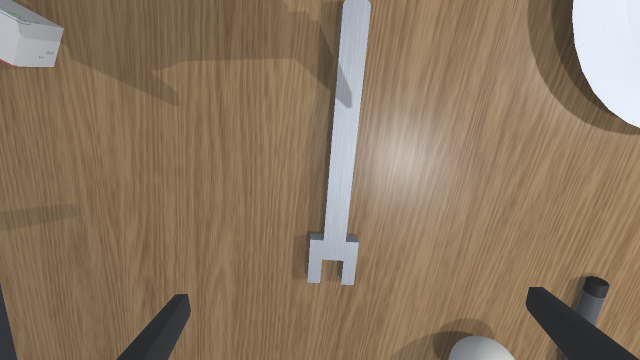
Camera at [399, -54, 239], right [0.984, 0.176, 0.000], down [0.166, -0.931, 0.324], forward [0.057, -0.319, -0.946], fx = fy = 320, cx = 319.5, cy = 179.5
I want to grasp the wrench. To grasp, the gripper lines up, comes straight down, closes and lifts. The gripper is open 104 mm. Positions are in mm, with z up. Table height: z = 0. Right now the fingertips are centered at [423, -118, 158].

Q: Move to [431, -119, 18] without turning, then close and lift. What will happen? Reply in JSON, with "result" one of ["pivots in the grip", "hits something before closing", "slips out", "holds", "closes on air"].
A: {"result": "closes on air"}
